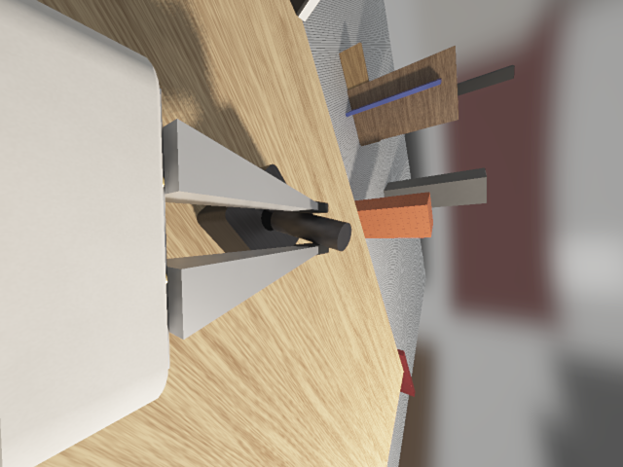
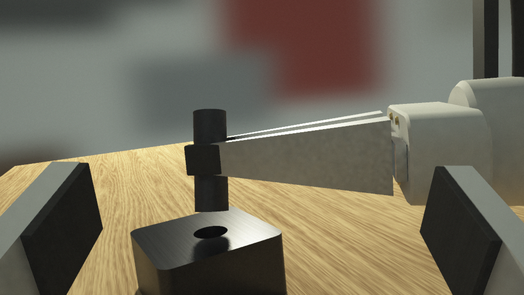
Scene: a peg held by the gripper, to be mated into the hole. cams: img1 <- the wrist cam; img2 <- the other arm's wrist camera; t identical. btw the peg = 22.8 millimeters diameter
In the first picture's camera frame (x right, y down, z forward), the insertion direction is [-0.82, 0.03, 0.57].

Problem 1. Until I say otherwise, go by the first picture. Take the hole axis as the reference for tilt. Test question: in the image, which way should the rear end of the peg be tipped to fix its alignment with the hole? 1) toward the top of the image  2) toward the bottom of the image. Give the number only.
1
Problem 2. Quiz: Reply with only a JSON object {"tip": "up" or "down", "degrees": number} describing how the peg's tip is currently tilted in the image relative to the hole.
{"tip": "up", "degrees": 16}
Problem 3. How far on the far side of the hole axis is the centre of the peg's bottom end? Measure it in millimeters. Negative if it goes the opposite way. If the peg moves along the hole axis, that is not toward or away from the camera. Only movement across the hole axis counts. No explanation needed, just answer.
-2
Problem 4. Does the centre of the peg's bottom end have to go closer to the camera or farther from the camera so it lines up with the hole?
Farther
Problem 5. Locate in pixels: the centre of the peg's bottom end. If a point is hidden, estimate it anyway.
(279, 218)
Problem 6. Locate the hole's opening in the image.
(270, 219)
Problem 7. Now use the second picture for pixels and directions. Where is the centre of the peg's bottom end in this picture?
(211, 211)
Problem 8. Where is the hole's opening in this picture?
(210, 232)
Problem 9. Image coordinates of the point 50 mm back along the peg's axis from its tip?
(210, 137)
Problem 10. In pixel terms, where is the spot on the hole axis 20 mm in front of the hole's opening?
(207, 203)
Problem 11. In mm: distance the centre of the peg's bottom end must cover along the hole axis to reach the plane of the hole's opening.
15 mm
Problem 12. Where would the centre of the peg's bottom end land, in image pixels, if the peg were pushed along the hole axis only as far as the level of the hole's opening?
(214, 231)
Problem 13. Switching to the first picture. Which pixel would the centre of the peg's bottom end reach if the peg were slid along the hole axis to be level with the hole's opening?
(268, 219)
